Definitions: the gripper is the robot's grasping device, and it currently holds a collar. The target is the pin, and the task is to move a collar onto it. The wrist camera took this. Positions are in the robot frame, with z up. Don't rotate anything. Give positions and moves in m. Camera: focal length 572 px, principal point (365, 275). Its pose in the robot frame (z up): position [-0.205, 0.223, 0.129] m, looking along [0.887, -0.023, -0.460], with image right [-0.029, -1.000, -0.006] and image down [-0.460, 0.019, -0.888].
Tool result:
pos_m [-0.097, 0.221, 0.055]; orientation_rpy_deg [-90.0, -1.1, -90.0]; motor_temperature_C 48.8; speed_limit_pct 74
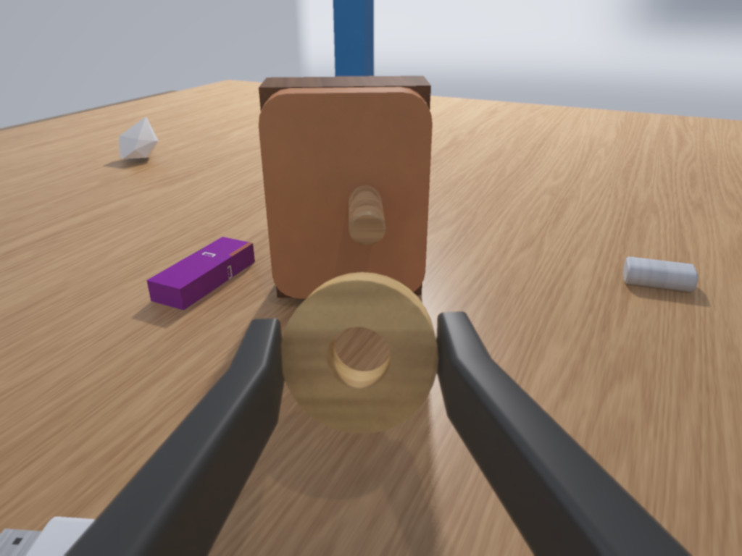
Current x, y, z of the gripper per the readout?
[-0.097, 0.221, 0.055]
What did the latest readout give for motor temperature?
48.8 C
